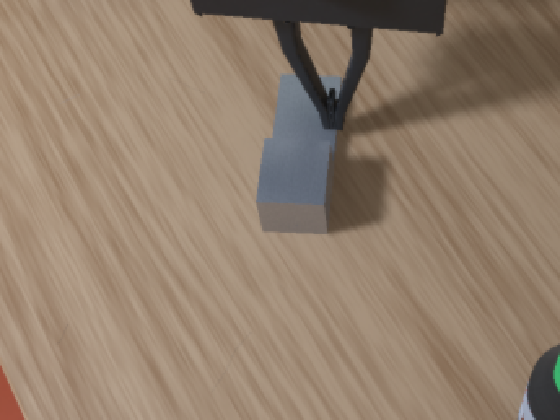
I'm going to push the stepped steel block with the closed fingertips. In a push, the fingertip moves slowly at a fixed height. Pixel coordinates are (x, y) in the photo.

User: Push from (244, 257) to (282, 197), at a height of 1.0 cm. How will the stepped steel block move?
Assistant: It slides along with almost no turn.
